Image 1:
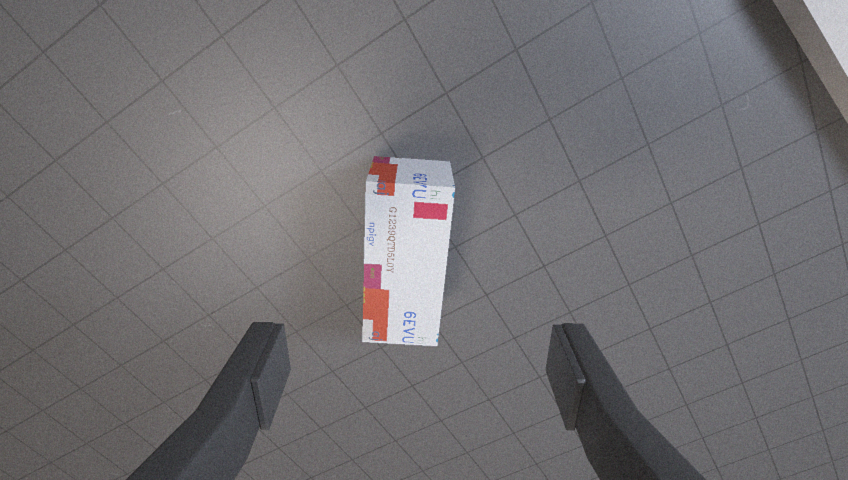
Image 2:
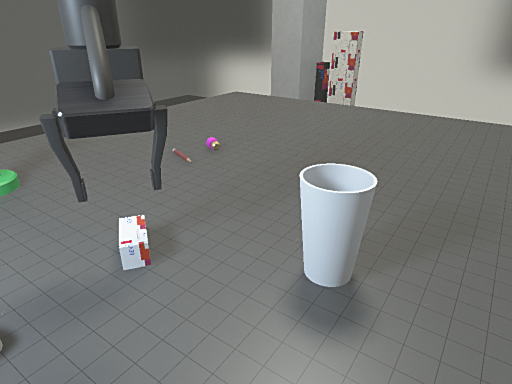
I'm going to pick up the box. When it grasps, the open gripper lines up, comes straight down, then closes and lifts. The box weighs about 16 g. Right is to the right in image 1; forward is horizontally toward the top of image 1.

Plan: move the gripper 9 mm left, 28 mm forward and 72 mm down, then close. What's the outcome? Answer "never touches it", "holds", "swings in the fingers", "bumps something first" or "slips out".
holds

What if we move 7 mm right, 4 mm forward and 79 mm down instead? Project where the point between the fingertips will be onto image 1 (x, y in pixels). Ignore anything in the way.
[435, 213]

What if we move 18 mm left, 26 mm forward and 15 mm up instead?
[331, 292]
